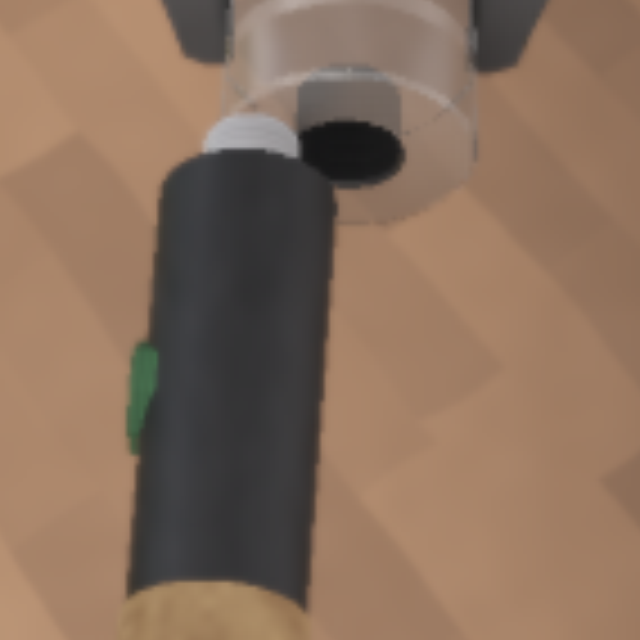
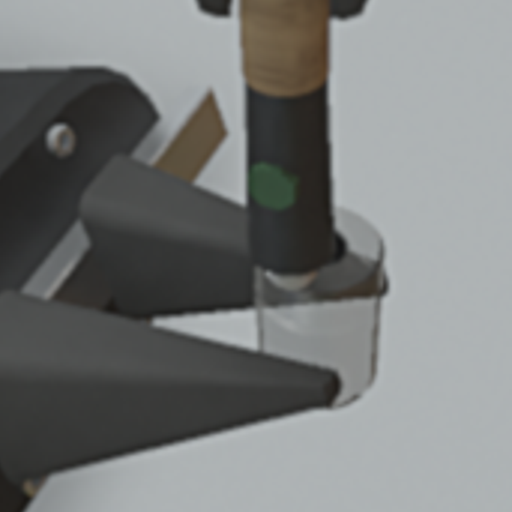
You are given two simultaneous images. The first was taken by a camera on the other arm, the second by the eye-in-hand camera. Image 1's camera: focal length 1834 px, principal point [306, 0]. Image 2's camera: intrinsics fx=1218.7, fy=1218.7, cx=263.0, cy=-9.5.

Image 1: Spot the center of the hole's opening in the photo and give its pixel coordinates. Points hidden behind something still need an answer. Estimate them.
[347, 155]
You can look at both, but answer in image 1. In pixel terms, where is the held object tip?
[253, 141]
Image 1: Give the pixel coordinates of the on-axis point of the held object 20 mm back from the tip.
[231, 417]
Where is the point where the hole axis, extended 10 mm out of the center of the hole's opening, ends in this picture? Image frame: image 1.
[343, 286]
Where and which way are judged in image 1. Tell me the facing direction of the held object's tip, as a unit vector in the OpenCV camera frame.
[0.04, -0.74, 0.67]
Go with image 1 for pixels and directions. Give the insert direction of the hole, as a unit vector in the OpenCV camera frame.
[0.04, -0.76, 0.65]
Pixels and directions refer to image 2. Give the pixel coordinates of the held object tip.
[291, 272]
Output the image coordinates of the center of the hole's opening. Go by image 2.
[319, 245]
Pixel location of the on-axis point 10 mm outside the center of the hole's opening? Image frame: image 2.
[321, 188]
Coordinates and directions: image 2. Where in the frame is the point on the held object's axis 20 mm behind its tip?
[288, 151]
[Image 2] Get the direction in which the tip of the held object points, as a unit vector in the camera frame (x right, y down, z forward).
[0.03, 0.85, 0.53]
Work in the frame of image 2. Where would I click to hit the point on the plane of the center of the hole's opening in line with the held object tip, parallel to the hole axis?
[291, 273]
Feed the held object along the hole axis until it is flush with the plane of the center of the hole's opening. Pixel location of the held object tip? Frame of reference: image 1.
[253, 139]
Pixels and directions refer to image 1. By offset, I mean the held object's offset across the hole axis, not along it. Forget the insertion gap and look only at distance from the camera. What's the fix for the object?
Move it away from the camera.
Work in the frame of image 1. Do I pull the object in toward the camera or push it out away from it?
Push it out away from the camera, 1.3 mm.
